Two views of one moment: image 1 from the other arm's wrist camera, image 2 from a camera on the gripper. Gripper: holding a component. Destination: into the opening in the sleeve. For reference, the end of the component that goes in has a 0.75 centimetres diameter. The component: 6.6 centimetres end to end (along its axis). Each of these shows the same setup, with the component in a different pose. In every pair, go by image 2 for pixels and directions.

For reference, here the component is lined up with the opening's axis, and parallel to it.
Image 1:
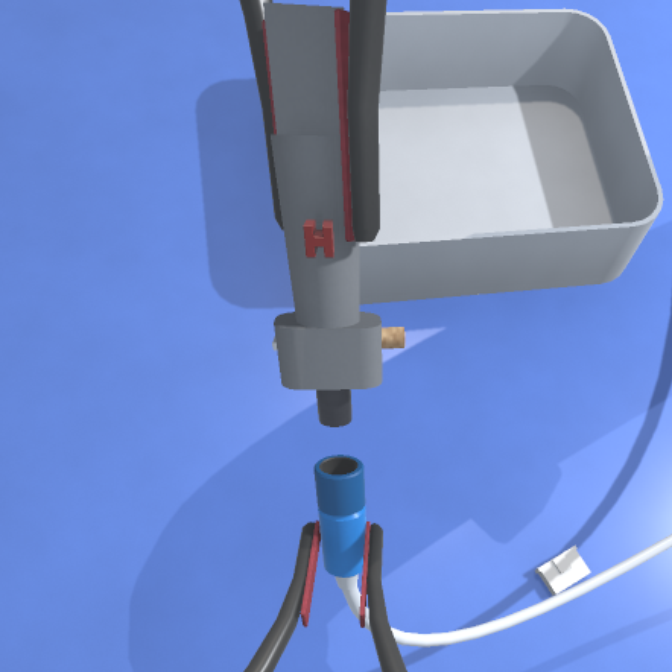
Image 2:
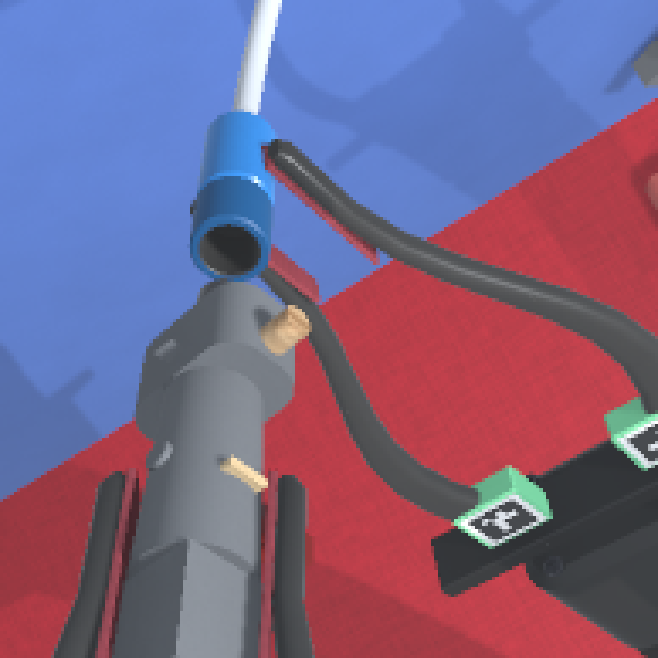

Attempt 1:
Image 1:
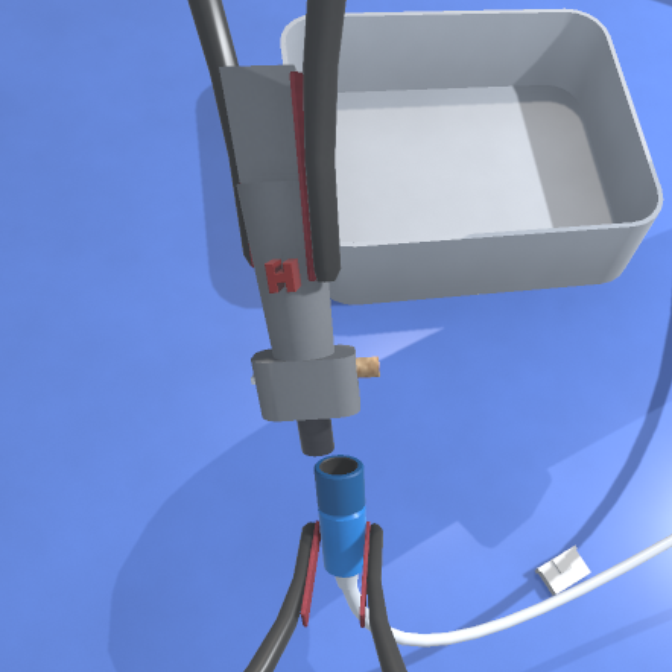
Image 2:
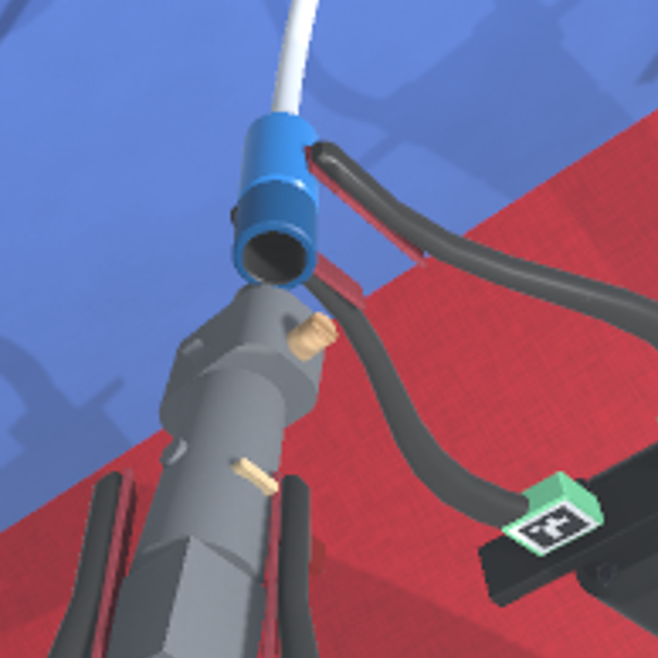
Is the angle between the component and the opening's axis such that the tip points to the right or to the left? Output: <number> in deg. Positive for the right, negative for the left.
5
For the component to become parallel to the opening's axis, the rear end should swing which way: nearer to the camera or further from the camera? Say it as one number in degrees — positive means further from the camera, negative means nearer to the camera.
0
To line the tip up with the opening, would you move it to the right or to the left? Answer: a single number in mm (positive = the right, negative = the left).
1.6
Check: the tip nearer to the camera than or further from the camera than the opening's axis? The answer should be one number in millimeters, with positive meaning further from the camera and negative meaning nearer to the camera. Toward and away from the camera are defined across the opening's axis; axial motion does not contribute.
4.2
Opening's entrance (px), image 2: (274, 258)
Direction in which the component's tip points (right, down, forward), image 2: [0.09, -0.71, 0.70]

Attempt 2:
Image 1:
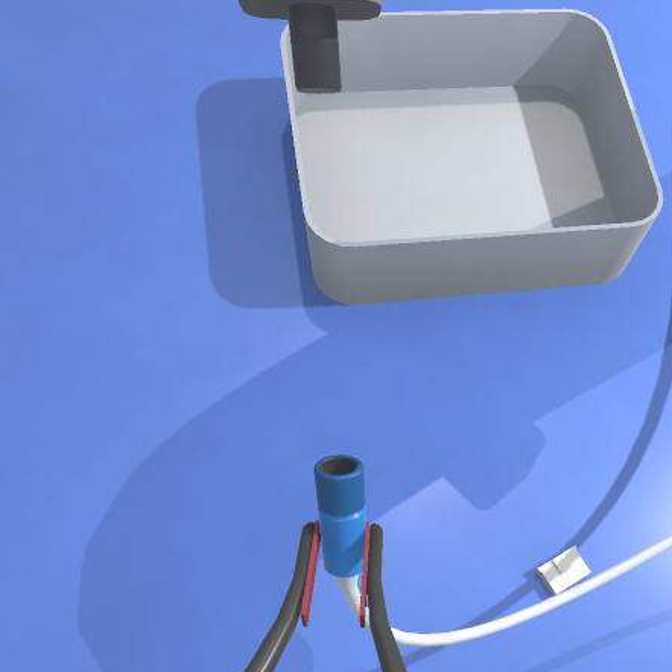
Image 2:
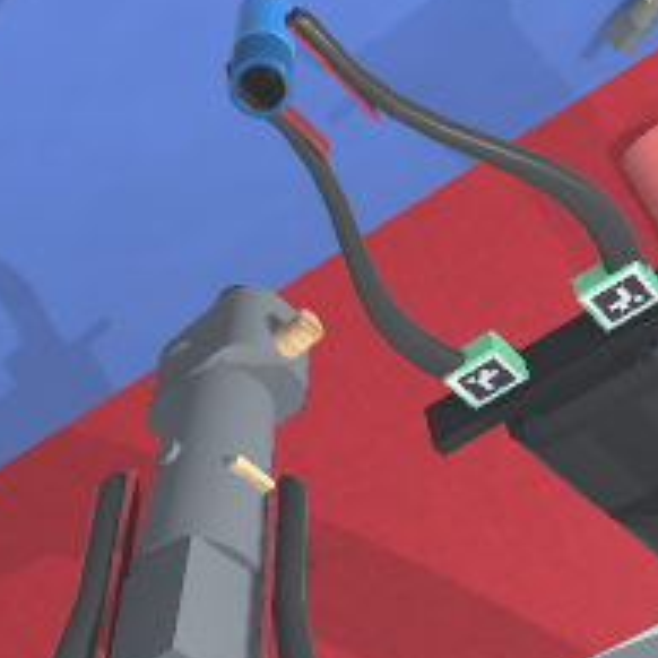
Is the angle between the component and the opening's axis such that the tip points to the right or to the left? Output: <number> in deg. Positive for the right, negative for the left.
3
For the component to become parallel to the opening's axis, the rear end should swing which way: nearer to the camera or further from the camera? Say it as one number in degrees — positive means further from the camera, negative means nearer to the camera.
0
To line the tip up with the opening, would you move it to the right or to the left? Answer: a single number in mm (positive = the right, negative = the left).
0.4
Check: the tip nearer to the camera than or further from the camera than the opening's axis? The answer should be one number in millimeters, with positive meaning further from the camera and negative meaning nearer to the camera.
-1.7
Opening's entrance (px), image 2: (260, 89)
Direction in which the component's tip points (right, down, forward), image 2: [0.04, -0.70, 0.71]

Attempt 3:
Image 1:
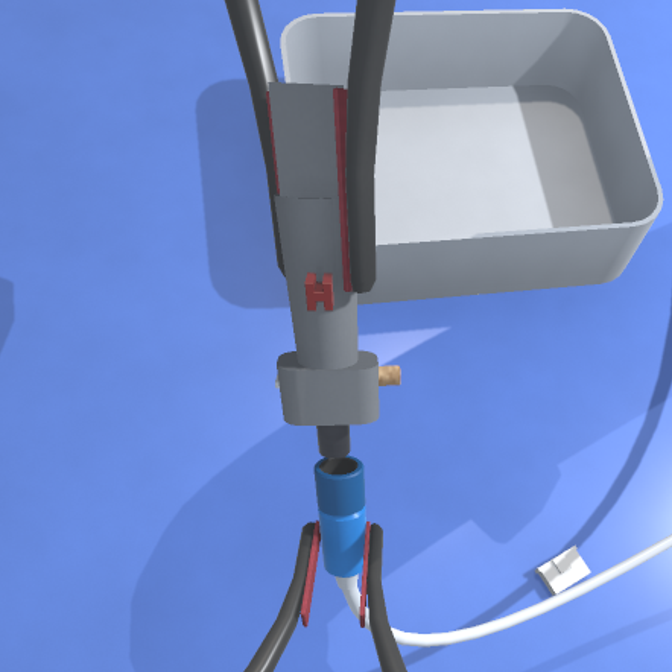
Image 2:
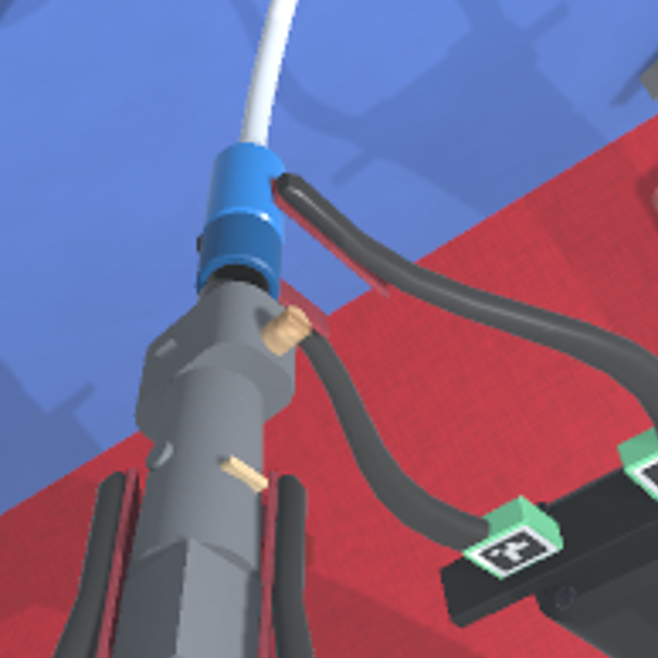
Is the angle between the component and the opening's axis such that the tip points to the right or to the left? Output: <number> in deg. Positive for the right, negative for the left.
0
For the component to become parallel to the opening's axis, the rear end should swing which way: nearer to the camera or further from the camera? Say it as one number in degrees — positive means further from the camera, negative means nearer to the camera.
0
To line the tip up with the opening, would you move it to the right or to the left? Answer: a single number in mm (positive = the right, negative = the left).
1.6
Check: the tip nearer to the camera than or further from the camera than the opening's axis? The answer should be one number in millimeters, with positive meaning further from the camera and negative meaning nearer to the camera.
-0.3
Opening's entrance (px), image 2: (237, 290)
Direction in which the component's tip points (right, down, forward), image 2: [0.00, -0.72, 0.69]
